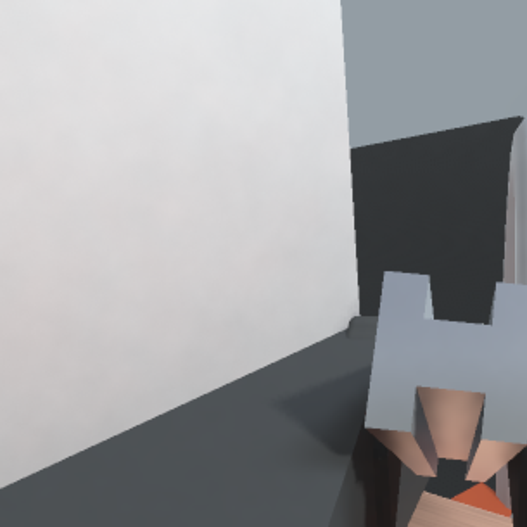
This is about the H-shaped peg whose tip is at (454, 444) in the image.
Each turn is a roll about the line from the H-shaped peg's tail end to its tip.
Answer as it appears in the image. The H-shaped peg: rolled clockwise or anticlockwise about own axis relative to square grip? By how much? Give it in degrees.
Clockwise, 6 degrees
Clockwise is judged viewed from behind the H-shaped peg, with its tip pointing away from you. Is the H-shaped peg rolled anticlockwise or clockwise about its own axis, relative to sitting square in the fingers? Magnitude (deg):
Clockwise, 6 degrees
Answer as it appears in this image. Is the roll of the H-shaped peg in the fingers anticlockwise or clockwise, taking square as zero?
Clockwise
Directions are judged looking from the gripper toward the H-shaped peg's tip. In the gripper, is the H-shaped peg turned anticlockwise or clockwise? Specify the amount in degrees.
Clockwise, 6 degrees
